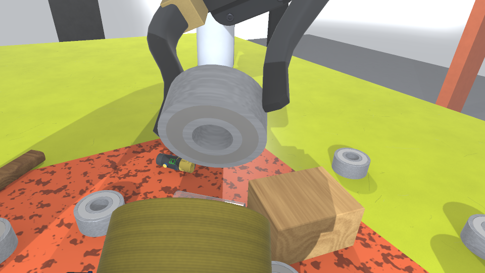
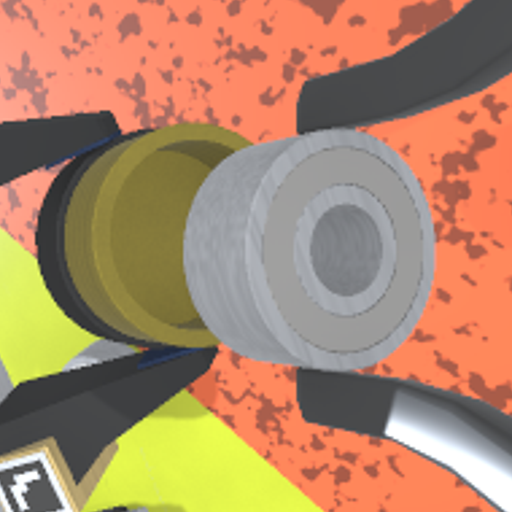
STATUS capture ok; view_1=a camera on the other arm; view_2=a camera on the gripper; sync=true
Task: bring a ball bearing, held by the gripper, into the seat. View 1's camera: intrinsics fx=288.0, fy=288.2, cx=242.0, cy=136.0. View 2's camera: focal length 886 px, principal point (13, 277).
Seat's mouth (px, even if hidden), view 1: (193, 223)
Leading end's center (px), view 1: (212, 138)
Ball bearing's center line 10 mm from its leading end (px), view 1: (216, 114)
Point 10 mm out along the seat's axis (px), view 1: (197, 188)
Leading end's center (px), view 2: (276, 252)
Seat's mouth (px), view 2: (199, 234)
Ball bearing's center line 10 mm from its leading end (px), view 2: (322, 251)
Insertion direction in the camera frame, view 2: [-0.26, 0.00, 0.96]
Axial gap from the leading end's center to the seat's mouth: 26 mm
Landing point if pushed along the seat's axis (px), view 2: (198, 256)
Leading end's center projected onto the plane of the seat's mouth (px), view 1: (205, 222)
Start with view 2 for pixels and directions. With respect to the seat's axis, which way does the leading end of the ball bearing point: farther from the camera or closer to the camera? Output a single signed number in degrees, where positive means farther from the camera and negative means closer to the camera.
-7.3
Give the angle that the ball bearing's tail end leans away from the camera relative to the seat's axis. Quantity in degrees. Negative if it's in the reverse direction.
+7.3
